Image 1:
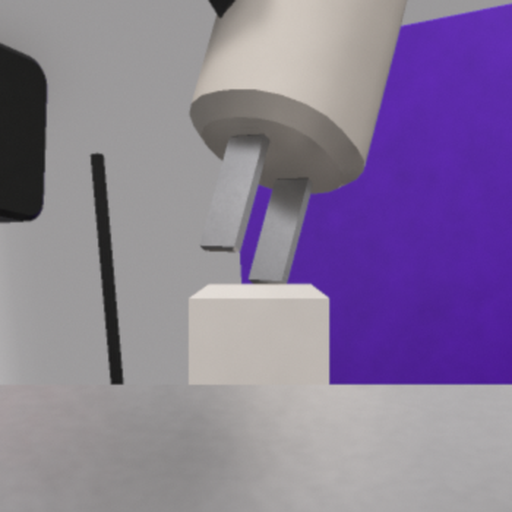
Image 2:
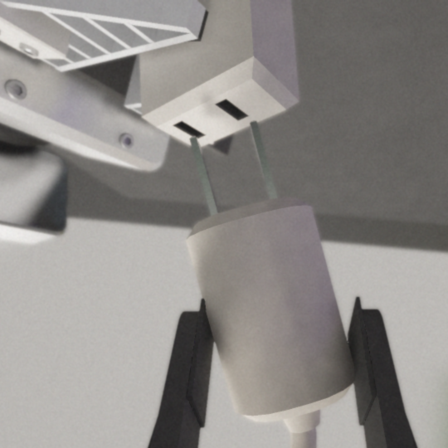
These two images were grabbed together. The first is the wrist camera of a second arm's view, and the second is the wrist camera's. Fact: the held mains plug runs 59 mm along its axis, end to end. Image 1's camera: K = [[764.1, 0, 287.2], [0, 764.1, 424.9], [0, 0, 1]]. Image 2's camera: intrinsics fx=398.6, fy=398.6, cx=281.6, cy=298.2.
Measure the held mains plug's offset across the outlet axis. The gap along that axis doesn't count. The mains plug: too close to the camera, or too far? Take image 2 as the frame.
Too close

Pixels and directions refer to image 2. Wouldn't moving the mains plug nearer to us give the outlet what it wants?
No

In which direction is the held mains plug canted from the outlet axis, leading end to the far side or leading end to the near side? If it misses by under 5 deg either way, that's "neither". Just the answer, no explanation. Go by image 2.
near side

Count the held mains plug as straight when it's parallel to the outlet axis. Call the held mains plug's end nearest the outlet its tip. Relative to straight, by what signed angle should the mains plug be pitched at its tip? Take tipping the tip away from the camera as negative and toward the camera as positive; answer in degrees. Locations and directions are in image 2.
-8°

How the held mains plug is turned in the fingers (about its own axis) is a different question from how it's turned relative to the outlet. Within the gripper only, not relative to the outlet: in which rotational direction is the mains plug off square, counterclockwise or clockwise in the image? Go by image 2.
Clockwise

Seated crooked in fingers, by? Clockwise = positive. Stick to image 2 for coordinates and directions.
+2°

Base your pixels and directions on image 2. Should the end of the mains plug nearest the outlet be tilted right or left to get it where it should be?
right

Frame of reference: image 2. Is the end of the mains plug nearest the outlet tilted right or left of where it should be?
left

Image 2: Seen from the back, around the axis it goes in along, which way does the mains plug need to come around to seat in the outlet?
Counterclockwise

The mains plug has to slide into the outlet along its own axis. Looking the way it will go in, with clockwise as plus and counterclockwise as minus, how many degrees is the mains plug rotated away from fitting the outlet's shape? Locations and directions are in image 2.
+32°
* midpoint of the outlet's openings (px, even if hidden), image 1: x=257, y=301
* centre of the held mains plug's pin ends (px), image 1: x=243, y=268
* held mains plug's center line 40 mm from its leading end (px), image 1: x=310, y=23
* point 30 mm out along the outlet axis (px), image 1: x=257, y=91
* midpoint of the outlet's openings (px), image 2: x=210, y=120
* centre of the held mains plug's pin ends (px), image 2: x=224, y=133
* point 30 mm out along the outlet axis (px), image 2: x=217, y=251
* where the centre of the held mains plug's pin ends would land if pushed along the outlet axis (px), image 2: x=222, y=107
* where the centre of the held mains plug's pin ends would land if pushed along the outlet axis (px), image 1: x=243, y=308
